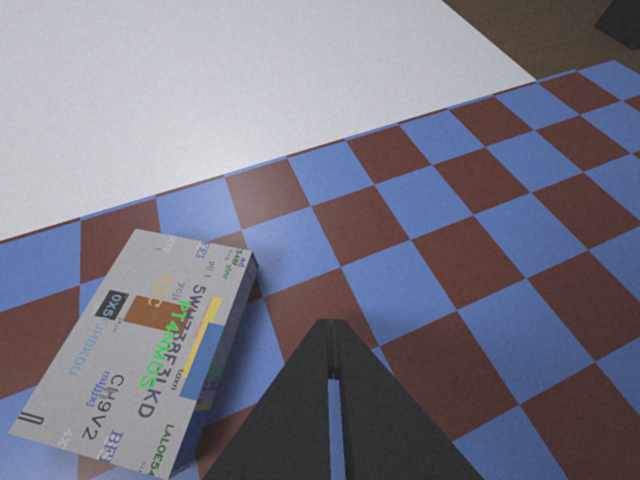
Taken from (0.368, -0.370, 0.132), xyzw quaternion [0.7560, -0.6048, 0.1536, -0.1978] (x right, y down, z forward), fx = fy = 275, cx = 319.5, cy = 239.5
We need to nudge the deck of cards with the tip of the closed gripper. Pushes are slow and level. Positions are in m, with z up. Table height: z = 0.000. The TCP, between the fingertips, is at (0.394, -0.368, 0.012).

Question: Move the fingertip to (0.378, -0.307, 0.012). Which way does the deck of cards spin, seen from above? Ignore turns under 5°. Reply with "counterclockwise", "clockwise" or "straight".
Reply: straight

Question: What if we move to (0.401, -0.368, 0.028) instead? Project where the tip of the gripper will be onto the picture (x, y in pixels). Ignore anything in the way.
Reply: (335, 296)
